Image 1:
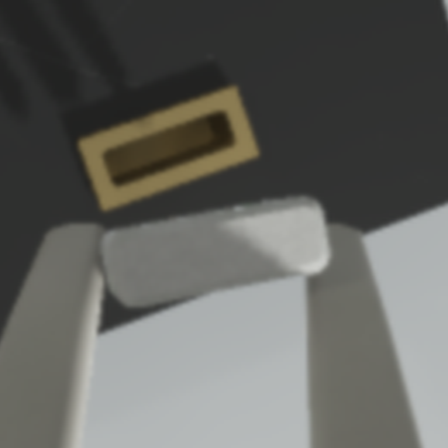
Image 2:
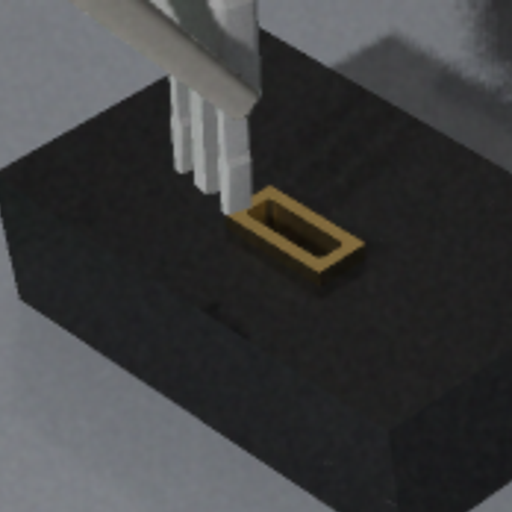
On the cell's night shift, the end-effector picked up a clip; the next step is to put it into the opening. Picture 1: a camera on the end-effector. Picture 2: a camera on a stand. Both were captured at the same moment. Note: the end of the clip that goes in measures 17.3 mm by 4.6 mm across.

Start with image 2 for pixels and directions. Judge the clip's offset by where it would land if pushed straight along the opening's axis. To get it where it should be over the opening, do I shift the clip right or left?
right

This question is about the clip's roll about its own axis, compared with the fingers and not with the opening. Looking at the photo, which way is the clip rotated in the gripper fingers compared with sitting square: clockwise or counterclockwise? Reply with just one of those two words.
counterclockwise

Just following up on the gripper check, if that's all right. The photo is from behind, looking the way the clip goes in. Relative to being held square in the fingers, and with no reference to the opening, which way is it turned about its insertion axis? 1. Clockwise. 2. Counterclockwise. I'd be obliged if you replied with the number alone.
2

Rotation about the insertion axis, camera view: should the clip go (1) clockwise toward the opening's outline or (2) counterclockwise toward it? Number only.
2

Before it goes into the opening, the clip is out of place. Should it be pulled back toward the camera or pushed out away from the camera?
Pushed out

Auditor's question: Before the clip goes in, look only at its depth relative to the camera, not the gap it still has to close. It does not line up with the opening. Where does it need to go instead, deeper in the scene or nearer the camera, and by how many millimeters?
Deeper in the scene, 3 mm

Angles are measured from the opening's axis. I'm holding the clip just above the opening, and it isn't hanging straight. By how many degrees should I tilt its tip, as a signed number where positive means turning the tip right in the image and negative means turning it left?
5°

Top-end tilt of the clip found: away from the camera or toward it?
The top end is tilted 4° away from the camera.

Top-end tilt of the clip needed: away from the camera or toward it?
The top end needs tilting 4° toward the camera.
